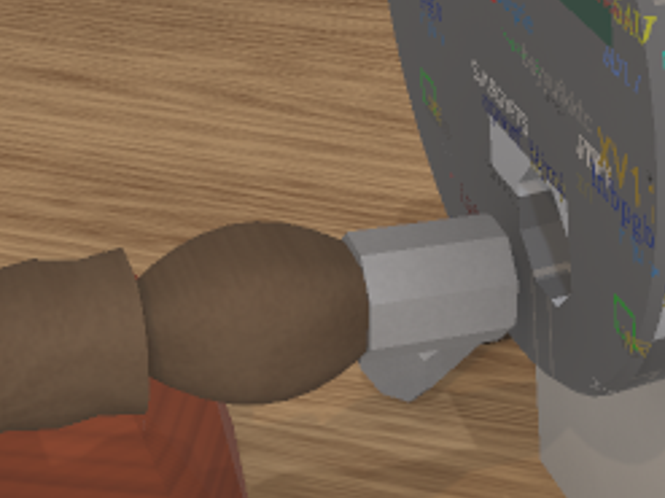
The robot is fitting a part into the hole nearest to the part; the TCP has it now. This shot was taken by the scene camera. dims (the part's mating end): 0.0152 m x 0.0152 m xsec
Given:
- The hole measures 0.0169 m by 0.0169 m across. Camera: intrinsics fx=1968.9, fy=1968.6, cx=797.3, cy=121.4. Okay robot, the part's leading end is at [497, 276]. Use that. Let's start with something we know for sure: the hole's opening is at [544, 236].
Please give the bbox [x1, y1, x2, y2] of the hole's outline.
[518, 168, 571, 305]
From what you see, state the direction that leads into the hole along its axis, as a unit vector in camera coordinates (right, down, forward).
[0.88, -0.21, 0.44]
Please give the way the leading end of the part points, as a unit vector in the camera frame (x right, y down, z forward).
[0.88, -0.11, 0.46]
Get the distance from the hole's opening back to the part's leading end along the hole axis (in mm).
4.2 mm
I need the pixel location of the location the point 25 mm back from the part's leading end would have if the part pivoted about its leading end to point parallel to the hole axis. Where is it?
[305, 325]
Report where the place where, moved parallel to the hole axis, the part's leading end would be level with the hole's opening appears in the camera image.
[528, 268]
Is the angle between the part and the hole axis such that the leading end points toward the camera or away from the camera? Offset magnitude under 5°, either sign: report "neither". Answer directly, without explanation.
neither
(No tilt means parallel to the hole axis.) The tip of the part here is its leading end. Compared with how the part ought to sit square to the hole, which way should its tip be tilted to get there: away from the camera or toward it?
Toward it
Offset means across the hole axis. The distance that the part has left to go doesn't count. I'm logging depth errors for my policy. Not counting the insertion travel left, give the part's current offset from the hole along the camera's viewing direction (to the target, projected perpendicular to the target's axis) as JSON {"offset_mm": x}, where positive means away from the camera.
{"offset_mm": 9.5}
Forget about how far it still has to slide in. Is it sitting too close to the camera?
No
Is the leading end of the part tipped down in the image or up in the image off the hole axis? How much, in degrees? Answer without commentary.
down, 6°
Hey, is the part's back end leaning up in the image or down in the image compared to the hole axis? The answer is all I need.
up
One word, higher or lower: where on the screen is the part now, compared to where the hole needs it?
lower
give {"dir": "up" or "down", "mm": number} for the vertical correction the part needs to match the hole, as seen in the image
{"dir": "up", "mm": 3.4}
